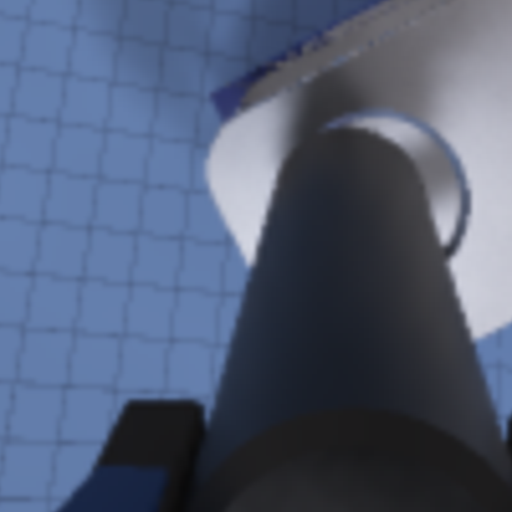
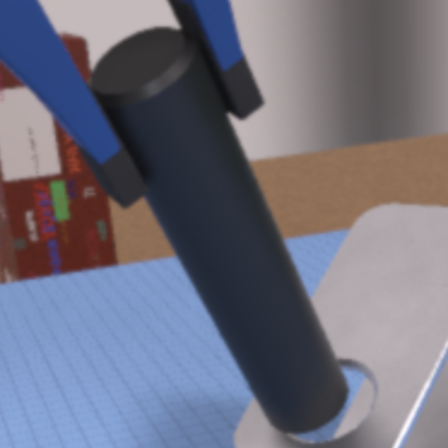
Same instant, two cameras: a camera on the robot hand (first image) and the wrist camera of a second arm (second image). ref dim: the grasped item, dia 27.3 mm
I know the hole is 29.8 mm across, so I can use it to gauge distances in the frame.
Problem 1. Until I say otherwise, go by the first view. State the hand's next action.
Shift the grasped item 5 mm right. Then slide it straight in.
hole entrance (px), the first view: (378, 202)
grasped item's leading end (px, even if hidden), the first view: (348, 200)
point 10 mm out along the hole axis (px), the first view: (379, 215)
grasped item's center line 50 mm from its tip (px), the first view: (350, 289)
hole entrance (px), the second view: (326, 399)
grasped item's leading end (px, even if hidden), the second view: (308, 403)
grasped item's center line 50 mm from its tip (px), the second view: (250, 288)
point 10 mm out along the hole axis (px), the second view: (315, 378)
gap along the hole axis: 3 mm
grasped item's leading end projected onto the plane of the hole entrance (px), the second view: (311, 408)
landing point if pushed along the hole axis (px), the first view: (348, 197)
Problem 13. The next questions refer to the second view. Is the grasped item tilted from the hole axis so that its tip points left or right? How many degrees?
left, 0.9°
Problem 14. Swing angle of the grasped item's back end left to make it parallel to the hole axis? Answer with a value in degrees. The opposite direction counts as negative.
+0.9
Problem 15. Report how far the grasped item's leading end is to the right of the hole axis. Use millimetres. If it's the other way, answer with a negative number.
-5
